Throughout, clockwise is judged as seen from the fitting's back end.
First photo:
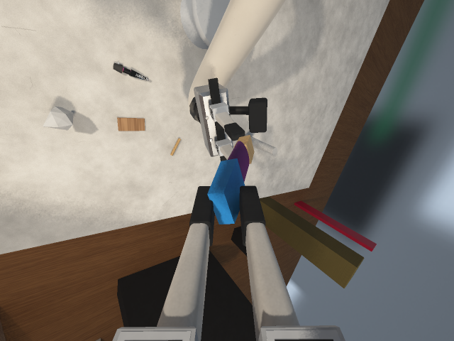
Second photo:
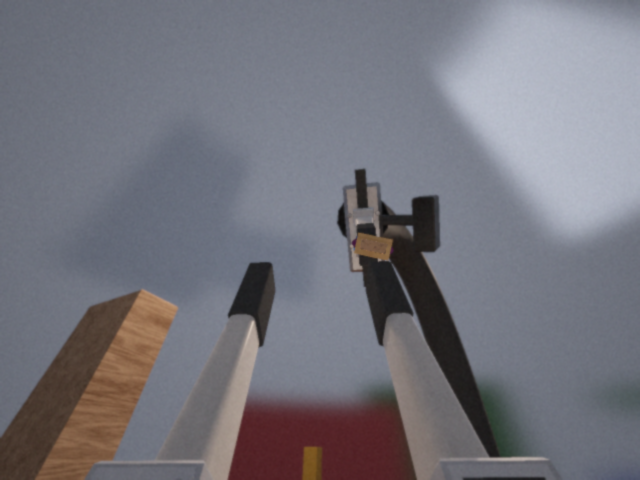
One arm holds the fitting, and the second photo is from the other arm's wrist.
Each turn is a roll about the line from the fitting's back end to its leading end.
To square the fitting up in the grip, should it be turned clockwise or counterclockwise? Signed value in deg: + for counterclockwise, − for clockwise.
-16

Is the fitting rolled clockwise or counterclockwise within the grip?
Counterclockwise

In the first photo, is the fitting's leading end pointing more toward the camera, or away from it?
Away
